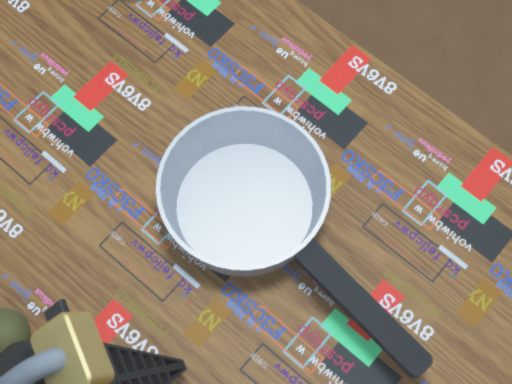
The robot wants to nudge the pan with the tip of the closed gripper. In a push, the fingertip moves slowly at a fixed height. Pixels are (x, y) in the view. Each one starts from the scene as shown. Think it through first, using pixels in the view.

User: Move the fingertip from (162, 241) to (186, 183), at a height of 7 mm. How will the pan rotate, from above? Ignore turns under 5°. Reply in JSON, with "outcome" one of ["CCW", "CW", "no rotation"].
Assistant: Center of mass: (251, 206)
Looking along the push, its line passes 66 mm left of the center of mass.
Pushing on the left turns it clockwise.
Answer: {"outcome": "CW"}

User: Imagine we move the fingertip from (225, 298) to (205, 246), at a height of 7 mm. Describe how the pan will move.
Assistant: Center of mass: (251, 206)
Looking along the push, its line passes 51 mm left of the center of mass.
Pushing on the left turns it clockwise.
Answer: It slides, and turns clockwise by about 20° (seen from above).

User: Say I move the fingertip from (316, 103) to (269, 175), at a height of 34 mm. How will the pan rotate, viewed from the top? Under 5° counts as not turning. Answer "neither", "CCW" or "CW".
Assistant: Center of mass: (251, 206)
Looking along the push, its line passes 2 mm left of the center of mass.
That leaves almost no lever to turn it.
Answer: neither

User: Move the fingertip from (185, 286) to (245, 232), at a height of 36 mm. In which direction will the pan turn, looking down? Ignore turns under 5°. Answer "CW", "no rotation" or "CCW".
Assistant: Center of mass: (251, 206)
Looking along the push, its line passes 18 mm right of the center of mass.
Pushing on the right turns it counterclockwise.
Answer: CCW

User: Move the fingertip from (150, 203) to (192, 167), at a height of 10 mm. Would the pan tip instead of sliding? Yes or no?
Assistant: Center of mass: (251, 206)
The push is 10 mm up, and the edge of the base is 59 mm past the center of mass.
Tipping takes table friction over about 5.9, and most tables have less.
Answer: No
